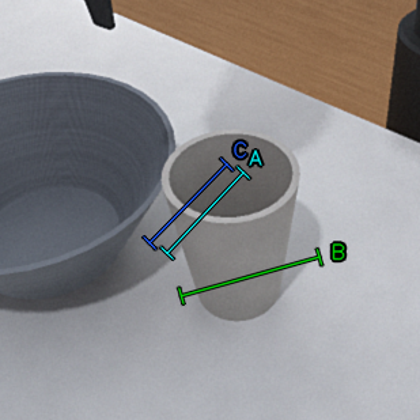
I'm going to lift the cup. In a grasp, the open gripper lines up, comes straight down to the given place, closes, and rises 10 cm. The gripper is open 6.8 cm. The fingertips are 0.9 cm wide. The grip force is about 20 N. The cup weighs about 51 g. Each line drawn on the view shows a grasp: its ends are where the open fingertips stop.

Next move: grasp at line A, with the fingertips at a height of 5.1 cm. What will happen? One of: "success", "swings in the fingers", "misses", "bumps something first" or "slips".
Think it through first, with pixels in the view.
Open fingertips: (167, 253) and (243, 172)
Way in: clear.
The fingers overlap it by 3.5 cm from their tips.
Width at the pads: 5.8 cm
Once gripped, the pads press on it about 20° from head-on.
Weight: about 51 g
Center of mass: (235, 236), 1.7 cm horizontally from the middle of where it's gripped
The pads can hold that.
Answer: success
